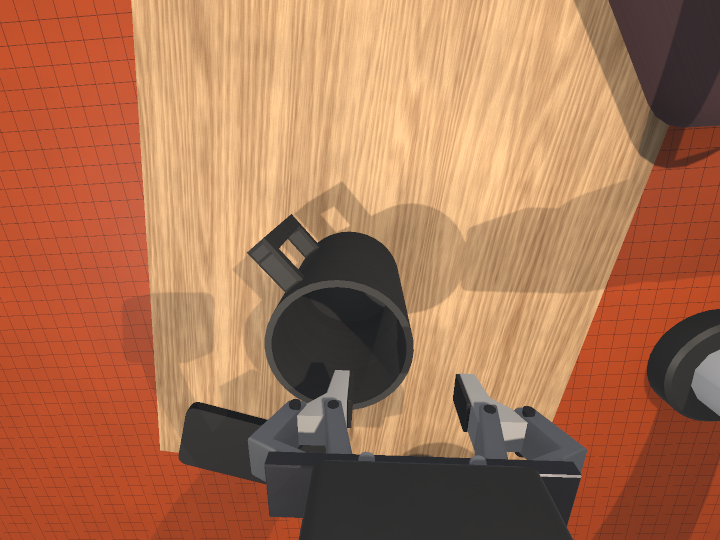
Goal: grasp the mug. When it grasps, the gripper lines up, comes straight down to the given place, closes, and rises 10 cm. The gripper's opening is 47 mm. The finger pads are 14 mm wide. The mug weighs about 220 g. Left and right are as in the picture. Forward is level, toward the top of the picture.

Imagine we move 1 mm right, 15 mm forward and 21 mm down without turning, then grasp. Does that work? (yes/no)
yes

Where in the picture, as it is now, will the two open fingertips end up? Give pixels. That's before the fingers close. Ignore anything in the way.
(356, 332) and (448, 335)
